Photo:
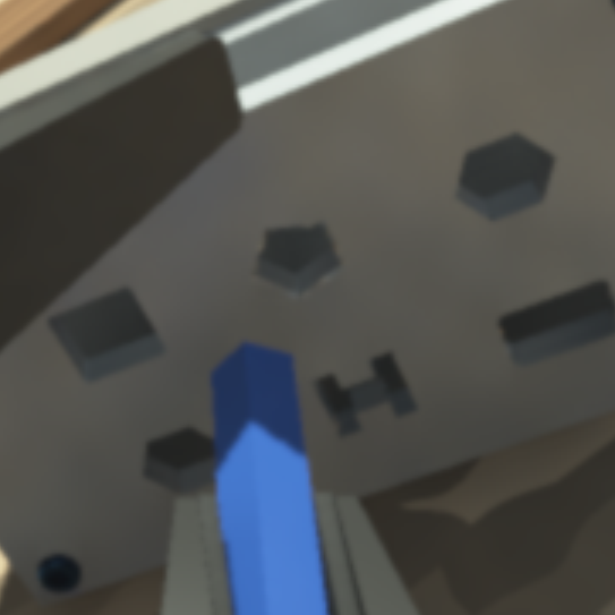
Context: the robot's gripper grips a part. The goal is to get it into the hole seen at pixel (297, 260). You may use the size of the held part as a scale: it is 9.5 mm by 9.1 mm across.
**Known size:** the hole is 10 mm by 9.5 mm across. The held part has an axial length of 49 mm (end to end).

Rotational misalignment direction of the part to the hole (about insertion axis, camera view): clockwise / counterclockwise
clockwise

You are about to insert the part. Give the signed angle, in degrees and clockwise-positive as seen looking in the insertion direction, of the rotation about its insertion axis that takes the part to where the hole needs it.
-26°

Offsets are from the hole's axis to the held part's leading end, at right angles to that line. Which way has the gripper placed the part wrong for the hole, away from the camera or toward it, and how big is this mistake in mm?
Away from the camera, 8.9 mm.

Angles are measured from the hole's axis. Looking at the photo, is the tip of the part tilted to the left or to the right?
To the right.

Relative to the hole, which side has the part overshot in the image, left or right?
Left
